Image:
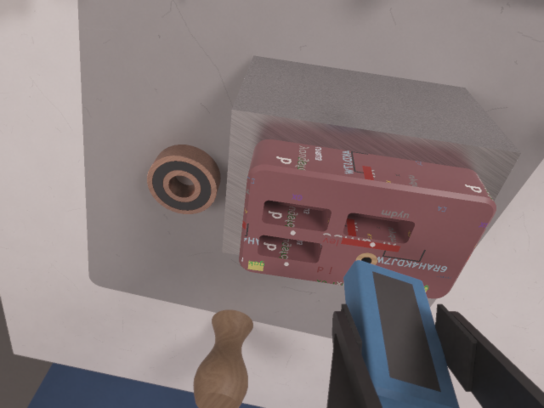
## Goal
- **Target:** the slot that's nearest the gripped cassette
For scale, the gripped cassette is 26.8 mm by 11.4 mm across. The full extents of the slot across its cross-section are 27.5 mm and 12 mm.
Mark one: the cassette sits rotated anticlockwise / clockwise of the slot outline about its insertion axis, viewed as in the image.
clockwise
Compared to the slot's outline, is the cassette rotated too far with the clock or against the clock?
with
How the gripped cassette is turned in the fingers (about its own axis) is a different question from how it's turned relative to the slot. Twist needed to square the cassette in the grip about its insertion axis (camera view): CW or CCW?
CCW
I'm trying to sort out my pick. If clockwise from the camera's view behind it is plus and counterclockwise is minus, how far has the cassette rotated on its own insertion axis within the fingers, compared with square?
20°
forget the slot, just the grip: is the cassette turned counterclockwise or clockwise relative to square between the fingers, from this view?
clockwise
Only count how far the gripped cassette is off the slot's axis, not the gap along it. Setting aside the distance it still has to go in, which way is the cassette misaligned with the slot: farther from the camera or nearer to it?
Farther
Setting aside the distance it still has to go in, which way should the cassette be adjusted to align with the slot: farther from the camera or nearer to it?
Nearer
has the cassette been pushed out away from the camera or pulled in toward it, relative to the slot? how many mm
pushed out away from the camera, 1.8 mm
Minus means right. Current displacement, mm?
2.2 mm
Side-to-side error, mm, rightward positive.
-2.2 mm
